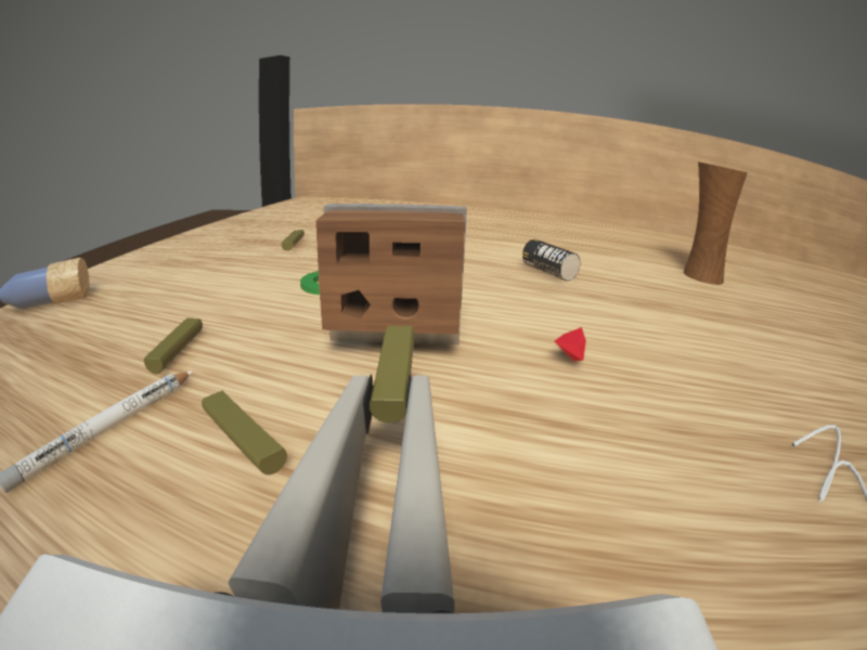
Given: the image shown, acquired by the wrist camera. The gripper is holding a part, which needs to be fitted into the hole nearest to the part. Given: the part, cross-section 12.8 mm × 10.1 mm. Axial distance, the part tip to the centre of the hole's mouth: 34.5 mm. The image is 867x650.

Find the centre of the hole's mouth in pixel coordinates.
(405, 305)

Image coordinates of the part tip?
(400, 333)

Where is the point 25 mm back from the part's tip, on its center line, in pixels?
(395, 362)

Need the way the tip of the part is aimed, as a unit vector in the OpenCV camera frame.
[0.00, -0.46, 0.89]

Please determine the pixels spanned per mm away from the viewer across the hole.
1.8

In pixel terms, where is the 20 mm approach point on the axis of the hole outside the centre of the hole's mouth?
(402, 321)

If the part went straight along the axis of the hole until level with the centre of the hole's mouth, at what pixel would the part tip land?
(405, 304)

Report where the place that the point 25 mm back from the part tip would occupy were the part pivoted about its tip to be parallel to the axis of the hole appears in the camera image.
(395, 360)

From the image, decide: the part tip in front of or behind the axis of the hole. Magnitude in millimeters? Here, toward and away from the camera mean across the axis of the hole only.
0.9 mm in front

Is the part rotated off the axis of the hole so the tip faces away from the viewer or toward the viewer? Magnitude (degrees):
2° toward
